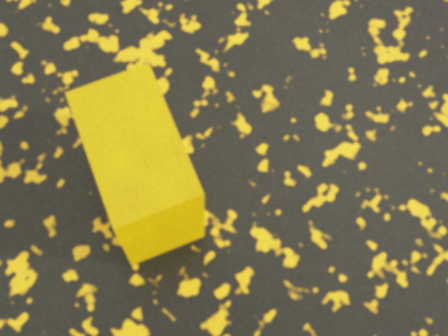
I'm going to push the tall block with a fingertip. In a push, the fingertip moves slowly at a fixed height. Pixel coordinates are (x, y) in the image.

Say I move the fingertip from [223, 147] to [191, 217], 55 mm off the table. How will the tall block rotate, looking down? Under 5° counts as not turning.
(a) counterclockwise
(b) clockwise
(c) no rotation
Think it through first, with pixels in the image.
In the image, it goes mostly down.
The center of mass is at [139, 169]. Projected to the push's height, it's at [133, 148].
The push's line passes right of the center of mass.
Pushing down, right of the center of mass, turns it clockwise.
Answer: b
